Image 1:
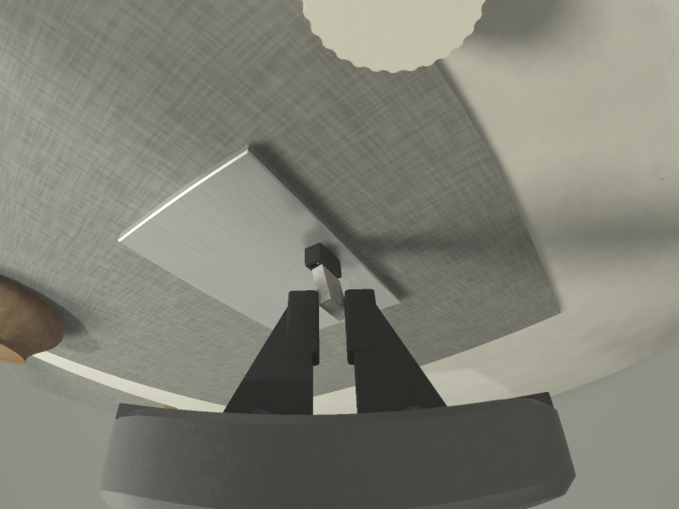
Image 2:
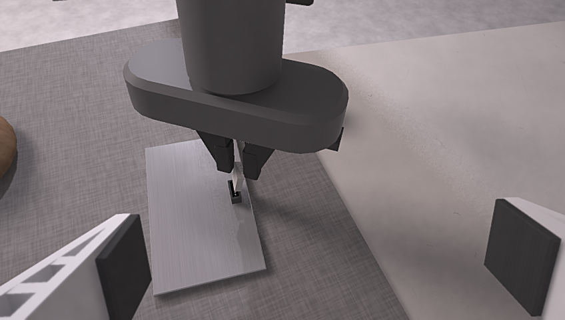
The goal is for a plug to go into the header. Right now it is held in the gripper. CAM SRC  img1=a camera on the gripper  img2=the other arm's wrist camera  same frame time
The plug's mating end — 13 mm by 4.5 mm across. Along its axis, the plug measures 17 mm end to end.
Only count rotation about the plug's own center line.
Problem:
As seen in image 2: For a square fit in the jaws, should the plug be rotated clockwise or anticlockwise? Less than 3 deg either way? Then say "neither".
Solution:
clockwise
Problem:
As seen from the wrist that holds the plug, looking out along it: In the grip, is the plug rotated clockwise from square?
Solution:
no
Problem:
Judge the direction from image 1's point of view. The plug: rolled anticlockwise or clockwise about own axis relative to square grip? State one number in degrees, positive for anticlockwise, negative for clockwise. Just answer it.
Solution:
30.8
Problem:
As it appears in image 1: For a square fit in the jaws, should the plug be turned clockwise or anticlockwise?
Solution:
clockwise
